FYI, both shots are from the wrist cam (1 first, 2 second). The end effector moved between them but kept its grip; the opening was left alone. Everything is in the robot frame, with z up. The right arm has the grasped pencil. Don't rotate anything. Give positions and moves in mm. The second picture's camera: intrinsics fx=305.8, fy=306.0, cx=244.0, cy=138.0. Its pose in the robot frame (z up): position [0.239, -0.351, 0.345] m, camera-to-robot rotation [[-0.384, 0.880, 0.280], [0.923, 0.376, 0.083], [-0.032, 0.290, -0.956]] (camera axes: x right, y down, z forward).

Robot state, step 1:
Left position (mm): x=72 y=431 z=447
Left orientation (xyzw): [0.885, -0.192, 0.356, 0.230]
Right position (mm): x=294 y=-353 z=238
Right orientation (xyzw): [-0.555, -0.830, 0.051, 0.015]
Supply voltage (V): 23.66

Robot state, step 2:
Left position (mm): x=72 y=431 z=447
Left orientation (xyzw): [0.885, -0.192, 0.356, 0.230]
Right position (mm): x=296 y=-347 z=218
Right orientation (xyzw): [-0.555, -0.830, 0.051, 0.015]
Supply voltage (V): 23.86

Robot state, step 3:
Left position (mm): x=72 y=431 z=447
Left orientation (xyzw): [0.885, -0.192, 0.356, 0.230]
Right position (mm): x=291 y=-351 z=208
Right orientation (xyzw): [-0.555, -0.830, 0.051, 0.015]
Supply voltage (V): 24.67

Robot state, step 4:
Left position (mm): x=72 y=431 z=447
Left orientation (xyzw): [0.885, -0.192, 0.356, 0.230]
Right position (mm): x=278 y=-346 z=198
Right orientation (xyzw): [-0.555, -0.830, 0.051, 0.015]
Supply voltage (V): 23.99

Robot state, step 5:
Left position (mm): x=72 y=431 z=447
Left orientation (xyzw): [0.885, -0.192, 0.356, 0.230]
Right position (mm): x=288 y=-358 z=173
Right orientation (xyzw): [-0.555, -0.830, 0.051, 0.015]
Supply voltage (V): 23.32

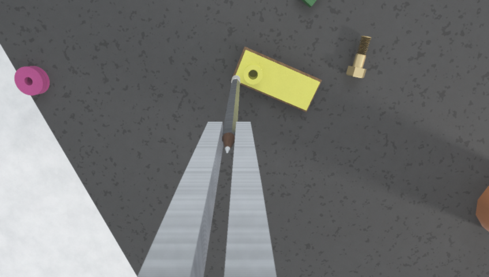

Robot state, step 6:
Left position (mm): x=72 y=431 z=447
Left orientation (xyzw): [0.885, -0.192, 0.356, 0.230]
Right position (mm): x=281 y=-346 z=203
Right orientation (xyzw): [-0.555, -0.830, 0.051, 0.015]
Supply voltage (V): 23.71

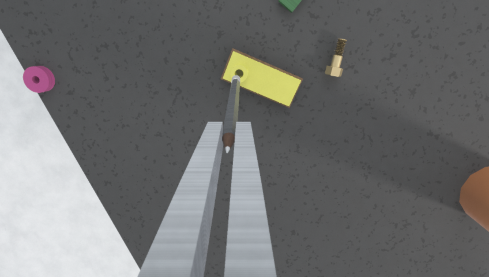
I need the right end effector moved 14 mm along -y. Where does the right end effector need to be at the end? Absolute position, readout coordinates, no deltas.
x=281 y=-360 z=203

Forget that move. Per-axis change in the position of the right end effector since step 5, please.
x=-7 y=12 z=30

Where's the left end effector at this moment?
x=72 y=431 z=447

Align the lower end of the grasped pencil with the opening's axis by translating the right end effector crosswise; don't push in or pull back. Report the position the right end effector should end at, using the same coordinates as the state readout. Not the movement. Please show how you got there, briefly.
Now at x=281 y=-346 z=203
Move by x=-1 y=0 z=0
x: 281 - 1 = 280
y: -346 + 0 = -346
z: 203 + 0 = 203
=> x=280 y=-346 z=203
